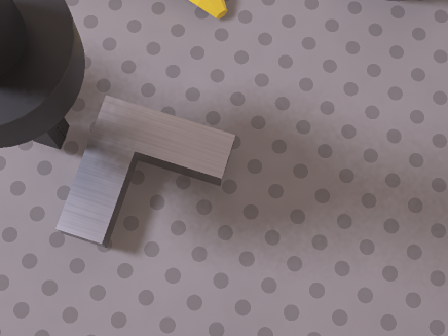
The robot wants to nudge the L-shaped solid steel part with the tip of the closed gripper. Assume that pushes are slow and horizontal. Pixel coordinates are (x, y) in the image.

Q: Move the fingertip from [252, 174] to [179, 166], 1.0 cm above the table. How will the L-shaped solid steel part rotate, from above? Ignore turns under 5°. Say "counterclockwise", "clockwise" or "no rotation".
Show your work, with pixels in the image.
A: In the image, it goes mostly left.
The center of mass is at [137, 162].
The push's line passes through the center of mass.
Pushing left, through the center of mass, slides it with almost no turn.
Answer: no rotation
